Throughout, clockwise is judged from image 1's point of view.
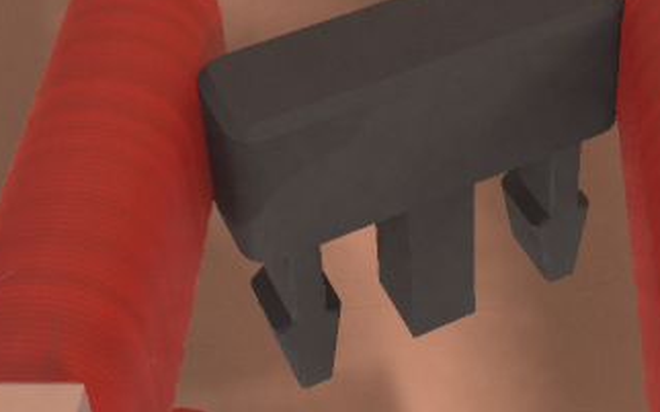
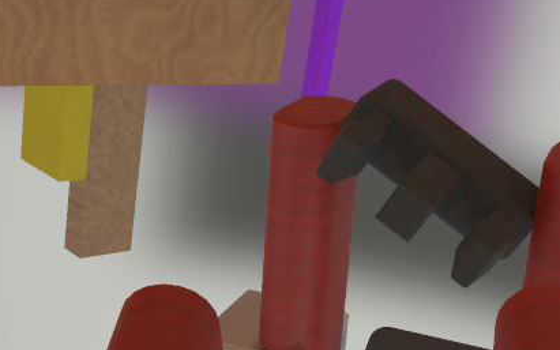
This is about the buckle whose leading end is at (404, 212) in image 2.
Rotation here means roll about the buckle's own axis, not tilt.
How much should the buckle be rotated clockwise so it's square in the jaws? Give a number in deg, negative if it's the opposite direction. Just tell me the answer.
28.3
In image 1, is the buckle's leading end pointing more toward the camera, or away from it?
away
